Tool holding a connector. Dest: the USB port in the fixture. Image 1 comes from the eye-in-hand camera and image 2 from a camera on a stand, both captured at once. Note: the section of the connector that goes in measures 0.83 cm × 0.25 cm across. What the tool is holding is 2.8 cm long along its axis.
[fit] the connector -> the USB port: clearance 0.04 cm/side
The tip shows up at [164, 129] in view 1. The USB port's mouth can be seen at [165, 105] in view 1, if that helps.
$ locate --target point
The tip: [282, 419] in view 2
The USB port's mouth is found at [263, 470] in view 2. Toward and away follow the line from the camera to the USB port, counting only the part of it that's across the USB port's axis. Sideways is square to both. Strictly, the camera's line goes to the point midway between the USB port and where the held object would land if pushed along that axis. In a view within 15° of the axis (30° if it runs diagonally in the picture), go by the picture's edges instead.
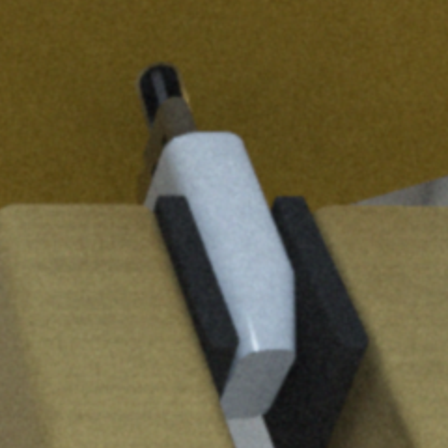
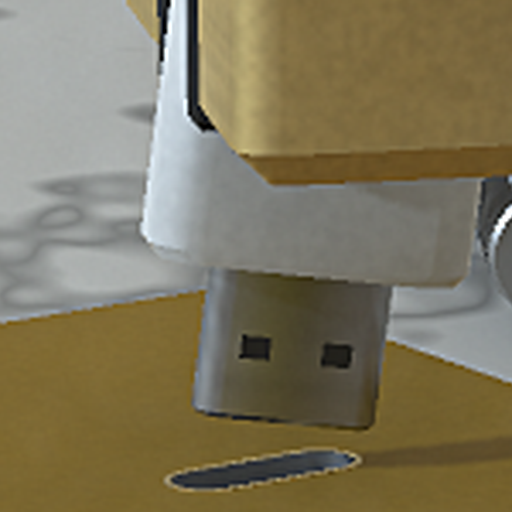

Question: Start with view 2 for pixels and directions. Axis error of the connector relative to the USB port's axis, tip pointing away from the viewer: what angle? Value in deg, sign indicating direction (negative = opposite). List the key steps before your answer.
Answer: If it were straight, the connector would be seen about 75° from end-on
It's seen about 80° from end-on
Its rear end leans 80 - 75 = 5° away from the viewer, so its tip points toward the viewer
So: -5
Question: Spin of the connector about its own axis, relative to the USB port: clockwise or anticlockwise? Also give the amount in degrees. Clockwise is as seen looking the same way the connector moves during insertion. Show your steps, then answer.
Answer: Across its tip, its midline runs from [191, 410] to [372, 428]
Matched to the USB port, that would run from [204, 418] to [358, 421]
So it's rolled about 23° clockwise
So: Clockwise, 23°
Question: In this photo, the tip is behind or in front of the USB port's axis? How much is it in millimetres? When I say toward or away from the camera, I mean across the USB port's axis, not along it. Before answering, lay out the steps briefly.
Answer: View 2: tip at [282, 419], USB port at [263, 470]
View 1: tip at [164, 129], USB port at [165, 105]
Let g be the gap along the axis, d the offset away from view 2's camera, and s the offset to the right in view 2
s ≈ 0.9 mm
In view 2 it looks 2.3 mm out along the axis: 0.97 g + 0.26 d = 2.3
In view 1 it looks -0.8 mm across the axis (right is positive): 0.81 d - 0.59 s = -0.8
Solving: g = 2.5 mm, d = -0.3 mm
So: In front, 0.3 mm
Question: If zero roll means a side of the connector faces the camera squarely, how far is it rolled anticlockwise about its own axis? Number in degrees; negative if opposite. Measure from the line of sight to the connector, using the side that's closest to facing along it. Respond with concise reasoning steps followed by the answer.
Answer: Across its tip, its midline runs from [191, 410] to [372, 428]
Square to the camera, that would run from [190, 407] to [373, 431]
So it's rolled about 10° anticlockwise
So: 10
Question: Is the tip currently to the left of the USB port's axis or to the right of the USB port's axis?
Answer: Right
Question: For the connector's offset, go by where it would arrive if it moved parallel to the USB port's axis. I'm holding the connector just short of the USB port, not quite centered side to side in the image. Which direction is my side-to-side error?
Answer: Rightward.
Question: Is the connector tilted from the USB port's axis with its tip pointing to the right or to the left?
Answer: Left
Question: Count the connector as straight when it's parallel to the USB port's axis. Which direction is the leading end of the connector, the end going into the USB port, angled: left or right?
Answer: left
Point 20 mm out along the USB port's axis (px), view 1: [222, 253]
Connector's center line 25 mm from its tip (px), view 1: [244, 358]
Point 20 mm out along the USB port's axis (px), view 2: [256, 31]
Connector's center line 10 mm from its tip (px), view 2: [311, 199]
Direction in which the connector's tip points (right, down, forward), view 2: [-0.11, 0.97, 0.20]
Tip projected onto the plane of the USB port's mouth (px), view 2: [282, 472]
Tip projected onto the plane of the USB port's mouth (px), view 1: [157, 112]
